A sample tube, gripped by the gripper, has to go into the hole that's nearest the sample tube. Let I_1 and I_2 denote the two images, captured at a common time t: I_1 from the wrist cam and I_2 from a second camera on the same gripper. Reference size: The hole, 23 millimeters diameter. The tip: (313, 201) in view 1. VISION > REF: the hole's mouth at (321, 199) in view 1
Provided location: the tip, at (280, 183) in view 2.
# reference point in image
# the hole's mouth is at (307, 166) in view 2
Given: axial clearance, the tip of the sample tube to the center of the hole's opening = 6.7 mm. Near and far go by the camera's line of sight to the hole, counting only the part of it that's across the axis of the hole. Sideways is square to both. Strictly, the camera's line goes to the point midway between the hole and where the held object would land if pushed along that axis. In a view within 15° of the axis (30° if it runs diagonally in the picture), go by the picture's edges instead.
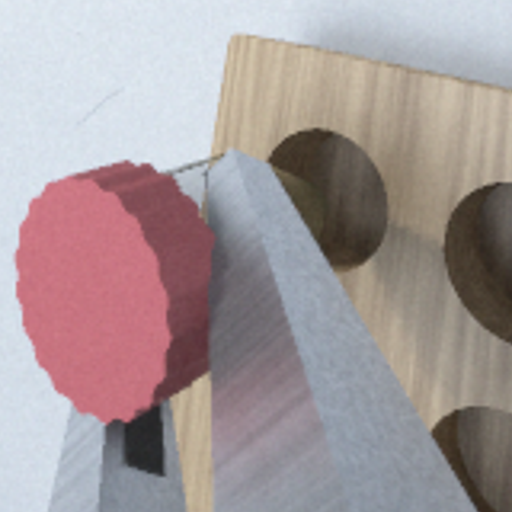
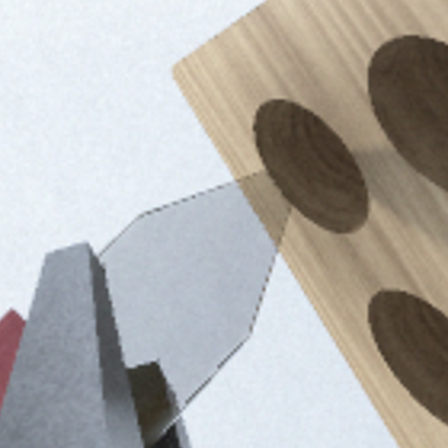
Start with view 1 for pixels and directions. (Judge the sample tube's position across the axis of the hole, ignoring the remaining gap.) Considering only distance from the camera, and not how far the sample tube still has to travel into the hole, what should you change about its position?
Move it farther from the camera

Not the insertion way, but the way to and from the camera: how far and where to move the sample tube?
1.1 mm farther from the camera

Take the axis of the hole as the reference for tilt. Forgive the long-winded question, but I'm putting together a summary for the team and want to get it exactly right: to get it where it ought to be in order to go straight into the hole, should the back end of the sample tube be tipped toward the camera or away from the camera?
Toward

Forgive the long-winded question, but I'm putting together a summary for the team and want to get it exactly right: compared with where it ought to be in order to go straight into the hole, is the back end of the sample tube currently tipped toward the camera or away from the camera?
Away

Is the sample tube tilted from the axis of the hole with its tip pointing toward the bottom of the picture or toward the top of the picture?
Up

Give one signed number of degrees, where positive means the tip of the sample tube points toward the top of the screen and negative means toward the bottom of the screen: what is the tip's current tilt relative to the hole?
5.4

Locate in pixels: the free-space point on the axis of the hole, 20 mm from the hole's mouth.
(275, 208)

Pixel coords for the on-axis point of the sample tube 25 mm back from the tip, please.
(223, 238)

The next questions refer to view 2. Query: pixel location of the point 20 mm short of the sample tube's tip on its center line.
(190, 275)

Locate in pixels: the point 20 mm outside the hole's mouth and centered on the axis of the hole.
(215, 231)

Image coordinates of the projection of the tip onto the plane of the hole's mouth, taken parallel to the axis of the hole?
(310, 162)

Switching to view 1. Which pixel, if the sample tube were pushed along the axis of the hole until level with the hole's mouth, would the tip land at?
(328, 198)

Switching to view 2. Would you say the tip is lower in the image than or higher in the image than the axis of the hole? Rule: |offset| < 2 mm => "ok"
ok

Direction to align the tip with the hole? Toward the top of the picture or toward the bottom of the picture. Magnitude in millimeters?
0.2 mm down
